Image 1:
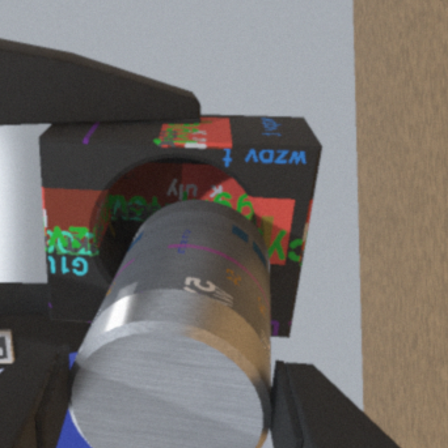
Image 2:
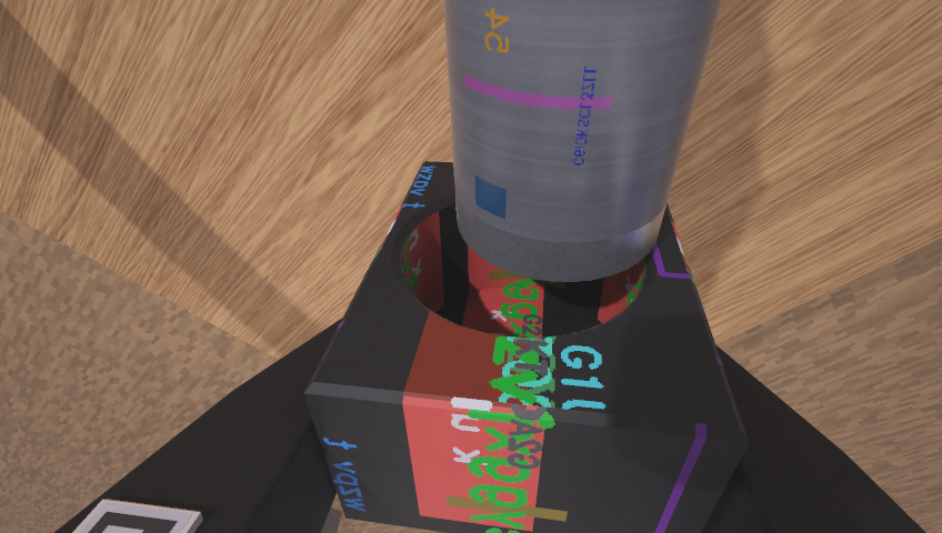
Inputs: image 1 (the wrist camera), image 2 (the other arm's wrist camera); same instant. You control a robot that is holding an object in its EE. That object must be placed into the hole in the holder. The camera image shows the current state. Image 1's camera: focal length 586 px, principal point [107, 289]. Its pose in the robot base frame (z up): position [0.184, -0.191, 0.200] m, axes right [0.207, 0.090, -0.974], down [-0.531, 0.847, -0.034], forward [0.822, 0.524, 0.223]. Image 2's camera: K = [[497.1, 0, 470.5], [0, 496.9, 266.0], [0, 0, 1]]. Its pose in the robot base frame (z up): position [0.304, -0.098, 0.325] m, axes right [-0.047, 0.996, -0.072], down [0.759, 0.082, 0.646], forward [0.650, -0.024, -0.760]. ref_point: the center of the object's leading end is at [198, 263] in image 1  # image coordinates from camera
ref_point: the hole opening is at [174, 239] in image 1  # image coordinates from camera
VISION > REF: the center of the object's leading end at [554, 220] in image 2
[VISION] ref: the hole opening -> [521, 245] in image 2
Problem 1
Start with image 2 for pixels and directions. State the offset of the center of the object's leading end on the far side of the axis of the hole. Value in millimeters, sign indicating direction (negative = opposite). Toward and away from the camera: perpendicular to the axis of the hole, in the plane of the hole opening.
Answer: 9.6

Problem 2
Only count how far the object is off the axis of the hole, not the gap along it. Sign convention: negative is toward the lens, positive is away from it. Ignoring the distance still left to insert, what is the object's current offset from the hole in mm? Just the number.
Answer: 9.6

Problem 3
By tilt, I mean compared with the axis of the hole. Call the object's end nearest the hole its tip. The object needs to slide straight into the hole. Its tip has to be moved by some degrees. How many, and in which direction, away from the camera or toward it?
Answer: 5 degrees, toward the camera.

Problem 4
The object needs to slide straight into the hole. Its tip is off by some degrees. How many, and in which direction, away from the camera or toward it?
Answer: 5 degrees, away from the camera.
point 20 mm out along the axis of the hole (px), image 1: [171, 262]
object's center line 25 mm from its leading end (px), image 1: [191, 294]
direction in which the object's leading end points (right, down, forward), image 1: [0.23, -0.46, 0.86]
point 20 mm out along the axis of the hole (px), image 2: [524, 173]
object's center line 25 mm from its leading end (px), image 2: [563, 132]
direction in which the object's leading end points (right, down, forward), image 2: [0.03, 0.75, 0.66]
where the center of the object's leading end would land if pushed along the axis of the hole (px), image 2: [554, 227]
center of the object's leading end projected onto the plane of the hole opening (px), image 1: [198, 260]
